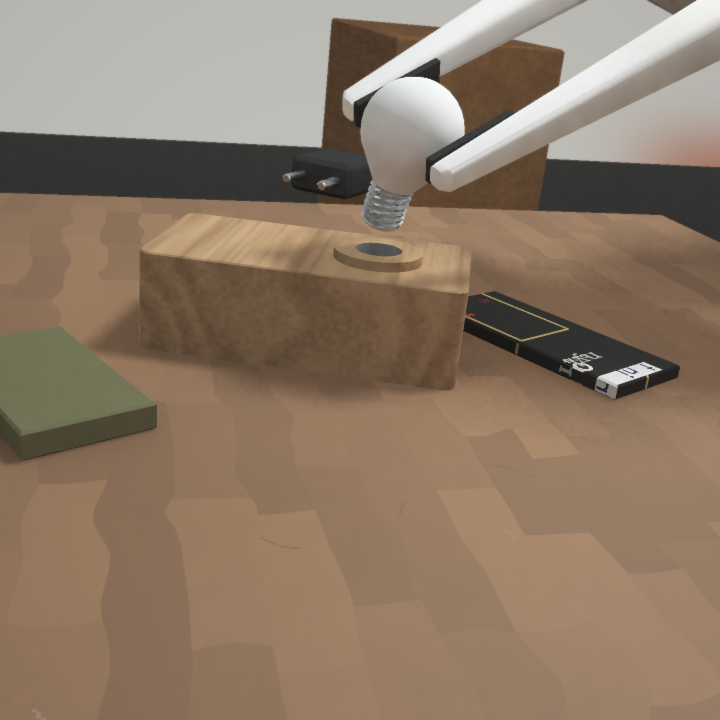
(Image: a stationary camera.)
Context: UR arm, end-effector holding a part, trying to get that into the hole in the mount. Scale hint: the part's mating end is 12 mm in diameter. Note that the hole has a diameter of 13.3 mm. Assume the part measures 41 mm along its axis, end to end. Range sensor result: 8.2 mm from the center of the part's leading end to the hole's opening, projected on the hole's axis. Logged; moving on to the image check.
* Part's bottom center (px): (380, 220)
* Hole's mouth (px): (378, 249)
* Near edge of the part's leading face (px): (378, 230)
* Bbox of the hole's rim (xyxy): [355, 242, 402, 256]
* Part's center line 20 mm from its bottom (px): (403, 156)
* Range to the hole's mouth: 25.8 cm
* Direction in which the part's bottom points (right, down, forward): [-0.28, 0.75, 0.59]
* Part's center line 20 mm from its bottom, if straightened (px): (388, 147)
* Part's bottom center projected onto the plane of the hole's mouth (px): (377, 249)
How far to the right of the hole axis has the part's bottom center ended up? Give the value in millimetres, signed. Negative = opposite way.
-0.4
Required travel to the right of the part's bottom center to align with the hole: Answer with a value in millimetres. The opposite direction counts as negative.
0.4
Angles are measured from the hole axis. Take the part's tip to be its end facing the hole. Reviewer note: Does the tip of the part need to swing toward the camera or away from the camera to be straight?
The tip needs to swing 15° toward the camera.
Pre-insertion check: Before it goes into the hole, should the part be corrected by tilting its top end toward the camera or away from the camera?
Its top end should be tilted 15° away from the camera.
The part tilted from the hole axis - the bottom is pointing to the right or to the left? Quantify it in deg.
12° left
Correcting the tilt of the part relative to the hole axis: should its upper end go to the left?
Yes
